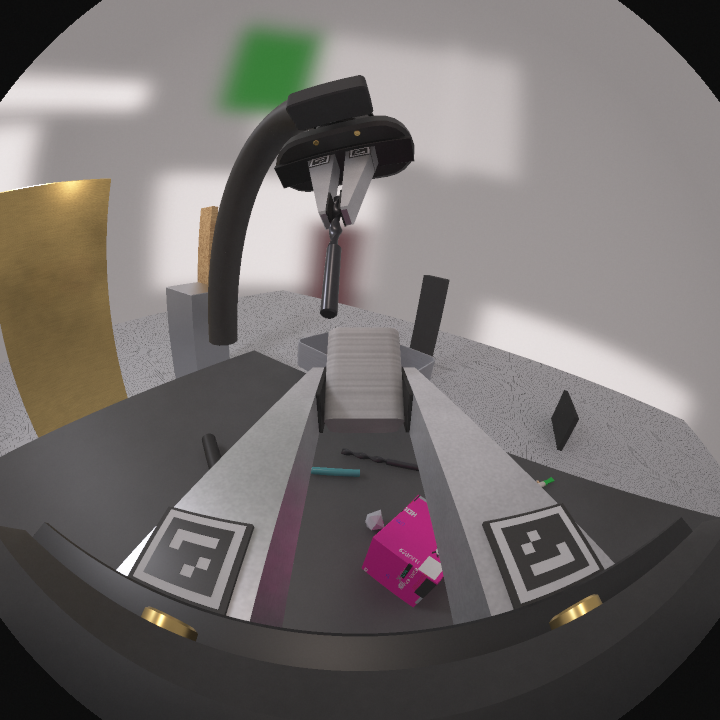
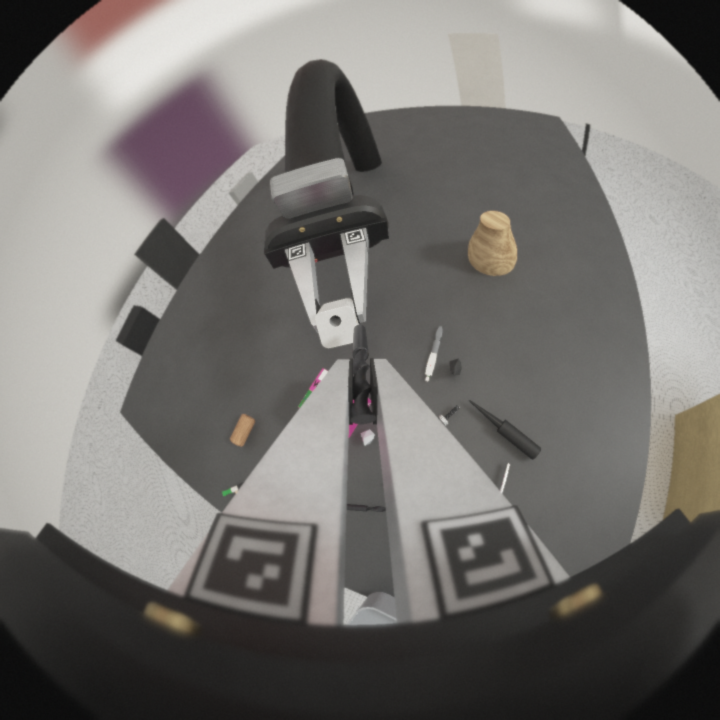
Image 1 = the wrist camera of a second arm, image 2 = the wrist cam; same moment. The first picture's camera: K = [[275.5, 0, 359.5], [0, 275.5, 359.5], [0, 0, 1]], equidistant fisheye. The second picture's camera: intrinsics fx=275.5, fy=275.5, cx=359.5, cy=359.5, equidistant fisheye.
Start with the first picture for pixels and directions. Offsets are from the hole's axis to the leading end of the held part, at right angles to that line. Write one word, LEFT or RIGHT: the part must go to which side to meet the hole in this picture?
RIGHT

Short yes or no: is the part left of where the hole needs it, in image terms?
Yes

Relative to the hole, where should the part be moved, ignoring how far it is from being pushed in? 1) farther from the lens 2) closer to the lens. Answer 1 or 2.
2

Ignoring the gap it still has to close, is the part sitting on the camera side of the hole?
No
